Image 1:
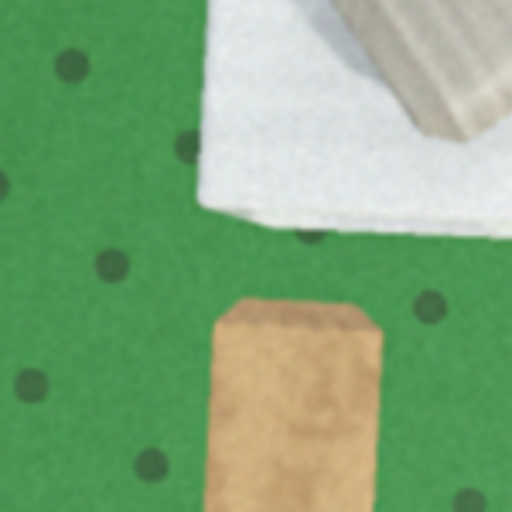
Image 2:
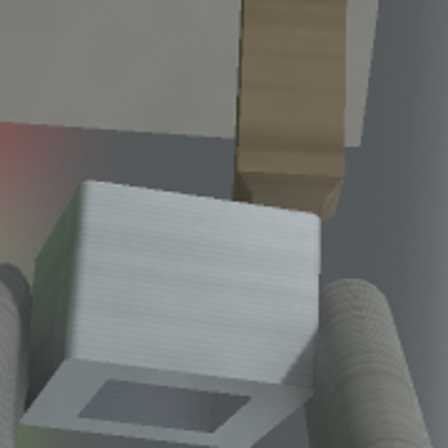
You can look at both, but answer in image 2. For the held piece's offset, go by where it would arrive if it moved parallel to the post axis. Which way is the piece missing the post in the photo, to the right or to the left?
It's missing it to the left.

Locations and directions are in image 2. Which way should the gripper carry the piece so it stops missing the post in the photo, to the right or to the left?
It should carry it to the right.

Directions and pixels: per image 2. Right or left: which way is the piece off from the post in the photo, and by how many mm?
Left, 9.2 mm

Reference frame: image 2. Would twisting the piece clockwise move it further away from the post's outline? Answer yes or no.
Yes

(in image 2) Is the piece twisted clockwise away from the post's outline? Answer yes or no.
Yes

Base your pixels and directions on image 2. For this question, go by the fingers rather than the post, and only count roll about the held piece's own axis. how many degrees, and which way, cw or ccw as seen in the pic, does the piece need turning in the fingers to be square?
14° ccw

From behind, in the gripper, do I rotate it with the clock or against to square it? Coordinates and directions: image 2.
against

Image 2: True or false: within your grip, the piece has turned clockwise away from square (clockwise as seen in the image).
True

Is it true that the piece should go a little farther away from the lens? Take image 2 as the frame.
Yes

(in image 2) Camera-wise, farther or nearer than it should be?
Nearer

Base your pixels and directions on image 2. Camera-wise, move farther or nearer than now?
Farther
